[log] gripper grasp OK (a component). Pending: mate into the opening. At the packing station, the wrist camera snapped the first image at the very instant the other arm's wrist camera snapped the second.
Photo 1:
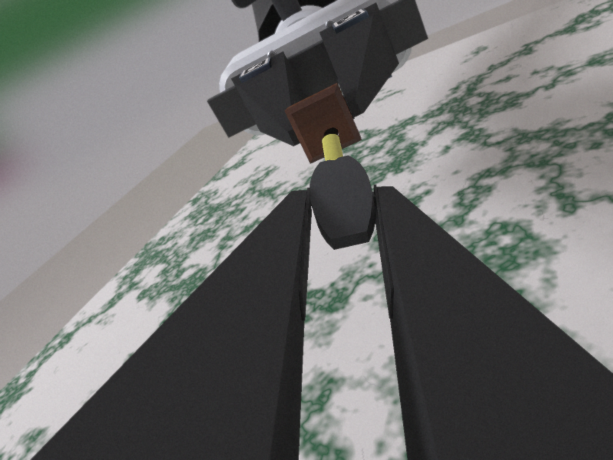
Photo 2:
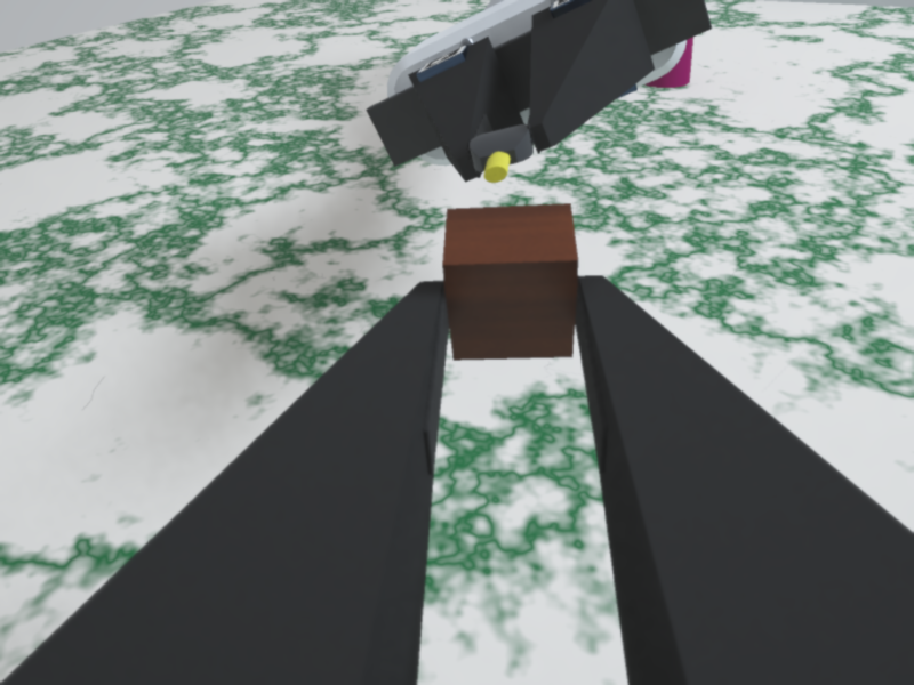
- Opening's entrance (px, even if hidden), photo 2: x=502, y=265

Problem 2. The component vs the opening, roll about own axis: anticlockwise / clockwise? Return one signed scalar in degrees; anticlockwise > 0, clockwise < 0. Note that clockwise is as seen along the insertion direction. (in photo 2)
-12

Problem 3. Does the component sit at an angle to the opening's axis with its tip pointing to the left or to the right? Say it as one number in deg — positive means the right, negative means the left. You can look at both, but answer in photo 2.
-3
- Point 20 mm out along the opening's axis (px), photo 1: x=330, y=143
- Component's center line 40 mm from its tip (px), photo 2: x=503, y=138

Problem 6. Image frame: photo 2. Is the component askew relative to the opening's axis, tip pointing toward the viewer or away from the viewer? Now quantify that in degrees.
Toward, 19°

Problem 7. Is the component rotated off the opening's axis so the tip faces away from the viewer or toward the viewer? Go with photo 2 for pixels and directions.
Toward
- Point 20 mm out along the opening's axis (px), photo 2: x=501, y=199
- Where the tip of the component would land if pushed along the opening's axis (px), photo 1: x=331, y=127
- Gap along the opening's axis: 26.1 mm
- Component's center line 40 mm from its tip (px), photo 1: x=347, y=226
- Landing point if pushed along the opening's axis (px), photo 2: x=495, y=257
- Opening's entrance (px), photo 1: x=331, y=133
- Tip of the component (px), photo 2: x=495, y=174
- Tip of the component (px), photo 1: x=330, y=139

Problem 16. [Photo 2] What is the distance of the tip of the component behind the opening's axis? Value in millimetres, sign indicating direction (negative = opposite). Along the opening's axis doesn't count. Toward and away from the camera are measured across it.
-1.8
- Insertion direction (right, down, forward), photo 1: [0.06, -0.33, 0.94]
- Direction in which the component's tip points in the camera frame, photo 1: [-0.05, -0.61, 0.79]
